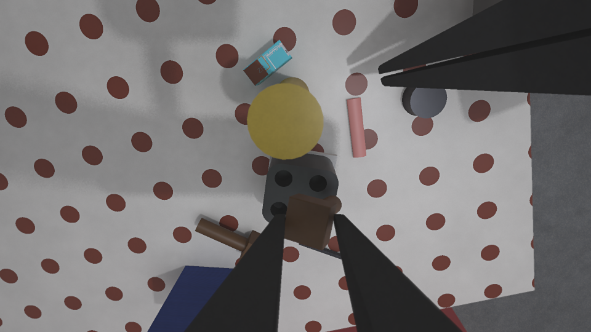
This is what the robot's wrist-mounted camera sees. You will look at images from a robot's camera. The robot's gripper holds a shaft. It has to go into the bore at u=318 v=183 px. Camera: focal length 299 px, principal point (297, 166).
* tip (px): (332, 204)
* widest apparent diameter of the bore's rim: 18 px
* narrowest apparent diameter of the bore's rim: 16 px
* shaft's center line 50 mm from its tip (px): (314, 216)
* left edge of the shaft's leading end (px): (323, 205)
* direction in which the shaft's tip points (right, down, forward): [0.33, -0.04, 0.94]
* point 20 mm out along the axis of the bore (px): (319, 193)
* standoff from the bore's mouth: 17 mm
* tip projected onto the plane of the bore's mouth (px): (330, 195)
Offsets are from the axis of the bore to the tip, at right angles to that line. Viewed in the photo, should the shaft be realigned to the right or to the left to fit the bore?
Left
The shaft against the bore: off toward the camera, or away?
away
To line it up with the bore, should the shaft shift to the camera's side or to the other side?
the camera's side
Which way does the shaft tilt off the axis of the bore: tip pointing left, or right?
right
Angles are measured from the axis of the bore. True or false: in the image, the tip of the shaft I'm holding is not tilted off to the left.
True
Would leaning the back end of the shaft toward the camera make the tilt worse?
Yes
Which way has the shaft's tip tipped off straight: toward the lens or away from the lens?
Away from the lens, by 20°.
